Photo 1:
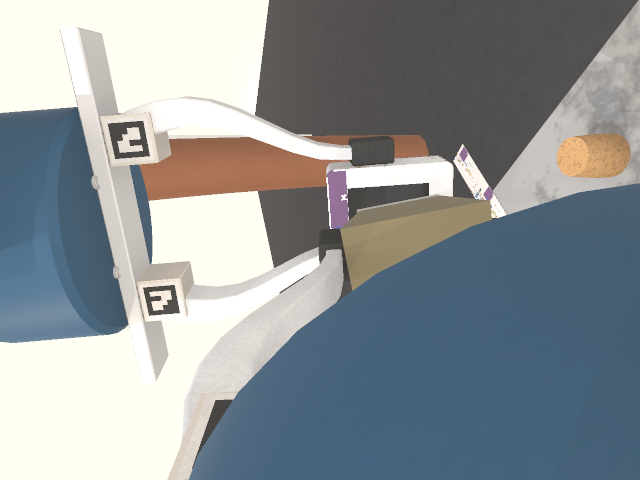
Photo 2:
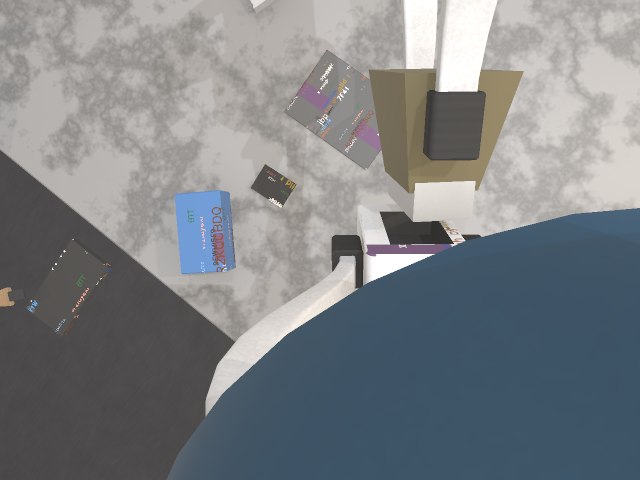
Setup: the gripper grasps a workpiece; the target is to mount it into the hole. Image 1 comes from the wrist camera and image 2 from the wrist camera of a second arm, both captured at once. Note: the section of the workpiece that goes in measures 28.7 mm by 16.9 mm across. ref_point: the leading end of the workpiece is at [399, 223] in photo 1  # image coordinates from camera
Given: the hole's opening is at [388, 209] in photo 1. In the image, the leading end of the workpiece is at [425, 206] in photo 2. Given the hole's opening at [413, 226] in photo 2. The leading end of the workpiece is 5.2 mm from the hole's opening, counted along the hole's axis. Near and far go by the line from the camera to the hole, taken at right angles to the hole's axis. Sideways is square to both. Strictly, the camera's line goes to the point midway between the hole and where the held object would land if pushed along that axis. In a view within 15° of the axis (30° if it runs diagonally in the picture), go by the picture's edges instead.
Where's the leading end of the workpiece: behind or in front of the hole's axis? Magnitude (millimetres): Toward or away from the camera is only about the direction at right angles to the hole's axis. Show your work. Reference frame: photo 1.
Photo 1: leading end at [399, 223], hole at [388, 209]
Photo 2: leading end at [425, 206], hole at [413, 226]
Let g be the gap along the axis, d the offset away from photo 1's camera, and s the offset to the right in photo 1
s ≈ 1.4 mm
In photo 1 it looks 6.3 mm out along the axis: 0.29 g + 0.96 d - 0.01 s = 6.3
In photo 2 it looks 6.3 mm out along the axis: 0.94 g + 0.19 d + 0.27 s = 6.3
Solving: g = 5.3 mm, d = 5.0 mm
Answer: behind, 5.0 mm
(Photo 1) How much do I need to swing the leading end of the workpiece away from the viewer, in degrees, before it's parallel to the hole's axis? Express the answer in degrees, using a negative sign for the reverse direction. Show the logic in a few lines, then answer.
If it were straight, the workpiece would be seen about 19° from end-on
It's seen about 19° from end-on
Its back end leans 19 - 19 = 0°
Answer: 0
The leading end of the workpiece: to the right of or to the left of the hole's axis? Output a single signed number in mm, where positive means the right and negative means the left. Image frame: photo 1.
1.4
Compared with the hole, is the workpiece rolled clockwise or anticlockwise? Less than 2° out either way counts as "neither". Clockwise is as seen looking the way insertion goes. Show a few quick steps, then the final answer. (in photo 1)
Across its leading end, its midline runs from [362, 230] to [437, 216]
Matched to the hole, that would run from [362, 225] to [438, 220]
So it's rolled about 7° anticlockwise
Answer: anticlockwise
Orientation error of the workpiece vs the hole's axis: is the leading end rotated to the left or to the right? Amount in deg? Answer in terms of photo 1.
0°
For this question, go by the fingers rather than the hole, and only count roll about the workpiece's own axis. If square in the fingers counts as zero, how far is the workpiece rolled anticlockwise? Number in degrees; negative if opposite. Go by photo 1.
7
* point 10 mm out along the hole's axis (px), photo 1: [392, 216]
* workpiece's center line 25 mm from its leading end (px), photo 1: [412, 247]
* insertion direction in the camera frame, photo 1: [0.01, -0.33, 0.95]
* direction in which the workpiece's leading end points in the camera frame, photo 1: [0.01, -0.33, 0.95]
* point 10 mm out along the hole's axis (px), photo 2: [415, 194]
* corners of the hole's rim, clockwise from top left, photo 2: [379, 211], [432, 211], [454, 244], [390, 244]
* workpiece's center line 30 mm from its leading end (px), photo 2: [433, 105]
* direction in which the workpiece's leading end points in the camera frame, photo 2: [0.01, 0.93, 0.36]
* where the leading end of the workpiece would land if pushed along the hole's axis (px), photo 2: [424, 222]
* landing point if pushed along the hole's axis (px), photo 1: [397, 219]
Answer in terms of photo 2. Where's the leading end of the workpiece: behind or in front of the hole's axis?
behind
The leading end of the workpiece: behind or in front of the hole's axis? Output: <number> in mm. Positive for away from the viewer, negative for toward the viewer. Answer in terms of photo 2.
4.1
